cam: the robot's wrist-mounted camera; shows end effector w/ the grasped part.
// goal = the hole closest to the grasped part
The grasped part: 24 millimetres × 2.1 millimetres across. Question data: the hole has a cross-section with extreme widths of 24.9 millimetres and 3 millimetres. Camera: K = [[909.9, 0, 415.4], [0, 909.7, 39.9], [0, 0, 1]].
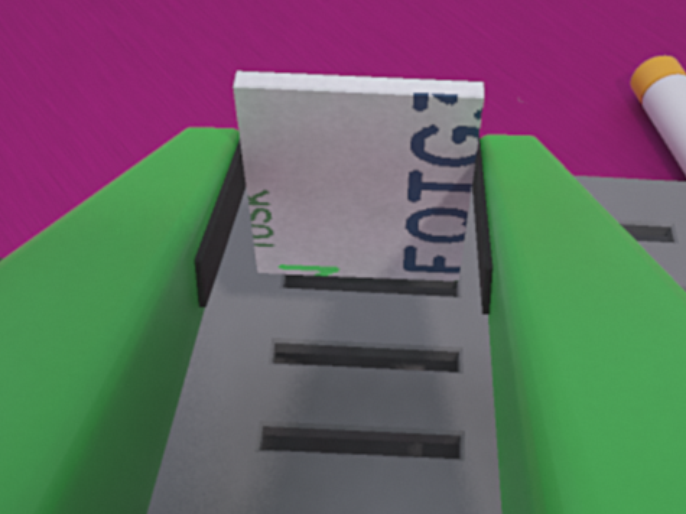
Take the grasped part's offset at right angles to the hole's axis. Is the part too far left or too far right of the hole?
left
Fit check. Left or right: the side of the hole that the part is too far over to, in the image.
Left
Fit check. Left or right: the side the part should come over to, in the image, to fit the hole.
Right
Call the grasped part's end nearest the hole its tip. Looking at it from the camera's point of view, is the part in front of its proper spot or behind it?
behind
